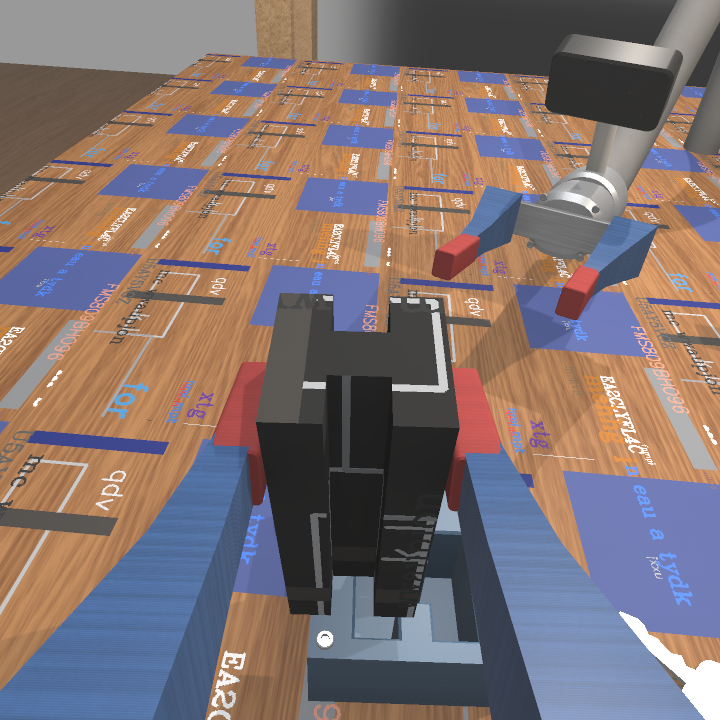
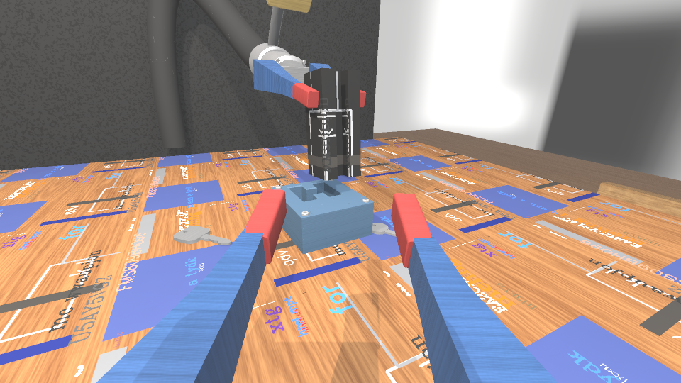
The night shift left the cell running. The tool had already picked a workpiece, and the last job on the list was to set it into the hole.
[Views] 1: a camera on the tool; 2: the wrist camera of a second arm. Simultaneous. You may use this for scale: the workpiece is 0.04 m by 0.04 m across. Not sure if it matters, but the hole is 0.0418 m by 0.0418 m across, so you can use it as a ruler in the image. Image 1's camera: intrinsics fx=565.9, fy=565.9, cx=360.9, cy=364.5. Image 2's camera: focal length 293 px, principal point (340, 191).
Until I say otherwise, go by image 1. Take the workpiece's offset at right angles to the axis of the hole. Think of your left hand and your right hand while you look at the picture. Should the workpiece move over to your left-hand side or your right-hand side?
It should move over to the right-hand side.
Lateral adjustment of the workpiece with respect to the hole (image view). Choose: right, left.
Right
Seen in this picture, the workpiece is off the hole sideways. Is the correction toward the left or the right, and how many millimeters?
Toward the right, 22.0 mm
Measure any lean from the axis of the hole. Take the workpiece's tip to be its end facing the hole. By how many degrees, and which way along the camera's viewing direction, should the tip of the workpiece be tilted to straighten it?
7° toward the camera
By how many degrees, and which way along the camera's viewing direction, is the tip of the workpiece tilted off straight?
7° away from the camera
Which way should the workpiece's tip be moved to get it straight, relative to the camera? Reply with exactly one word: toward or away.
toward
